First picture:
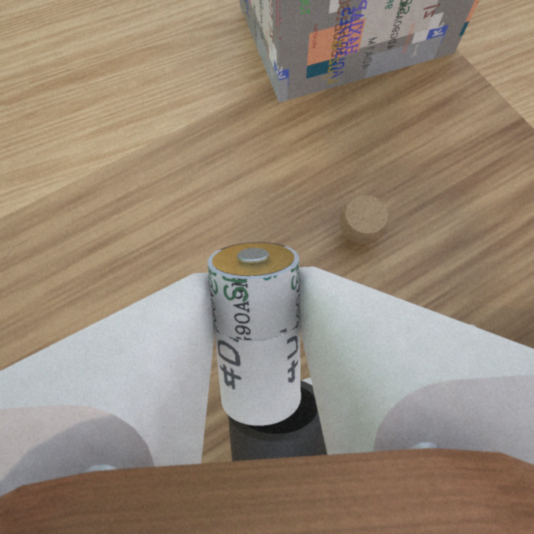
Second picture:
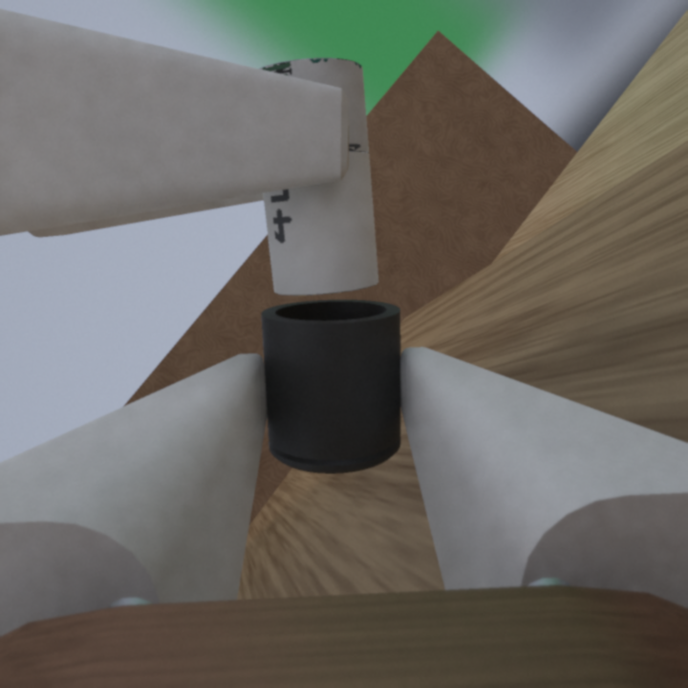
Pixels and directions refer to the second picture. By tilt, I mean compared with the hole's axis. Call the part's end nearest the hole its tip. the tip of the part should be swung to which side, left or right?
left

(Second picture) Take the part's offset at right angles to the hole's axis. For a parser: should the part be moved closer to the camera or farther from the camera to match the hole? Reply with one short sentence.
It should be moved closer to the camera.

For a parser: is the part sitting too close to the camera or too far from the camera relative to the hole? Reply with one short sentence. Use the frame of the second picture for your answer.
It is too far from the camera.

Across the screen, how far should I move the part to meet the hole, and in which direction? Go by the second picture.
0.9 mm to the right
